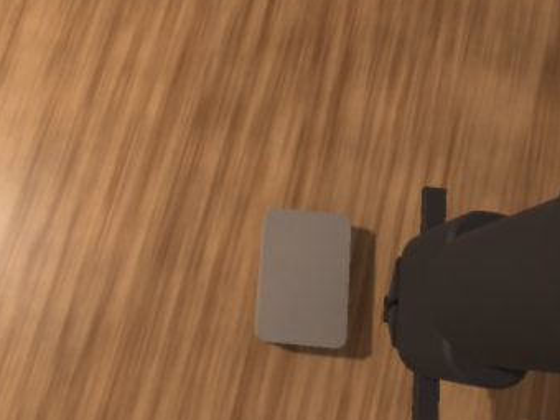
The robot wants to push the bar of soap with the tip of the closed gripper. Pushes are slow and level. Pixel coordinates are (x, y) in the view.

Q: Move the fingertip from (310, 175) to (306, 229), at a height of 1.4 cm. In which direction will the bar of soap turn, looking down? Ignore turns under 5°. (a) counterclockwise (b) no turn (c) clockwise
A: b
